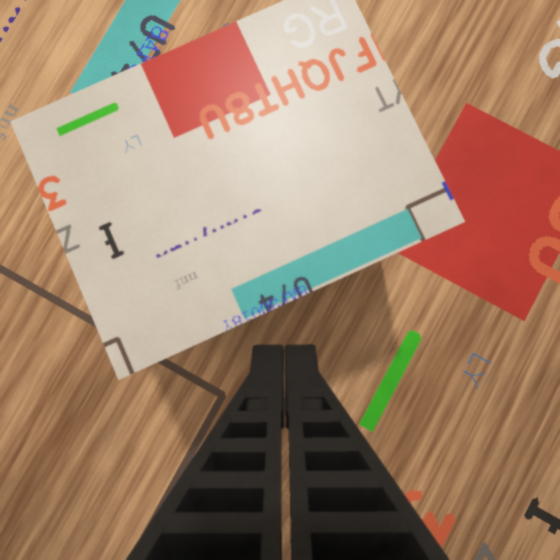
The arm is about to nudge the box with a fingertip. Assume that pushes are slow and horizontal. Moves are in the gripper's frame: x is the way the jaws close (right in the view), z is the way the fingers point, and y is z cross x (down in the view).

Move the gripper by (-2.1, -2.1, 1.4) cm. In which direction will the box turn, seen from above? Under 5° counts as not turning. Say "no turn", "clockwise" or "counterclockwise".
clockwise

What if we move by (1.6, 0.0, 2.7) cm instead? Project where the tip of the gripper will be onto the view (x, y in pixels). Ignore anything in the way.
(328, 300)

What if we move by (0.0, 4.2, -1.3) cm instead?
(285, 476)

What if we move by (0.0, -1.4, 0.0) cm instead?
(283, 314)

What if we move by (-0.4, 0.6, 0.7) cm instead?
(271, 351)

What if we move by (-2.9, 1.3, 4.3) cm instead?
(214, 303)

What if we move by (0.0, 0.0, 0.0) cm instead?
(284, 353)
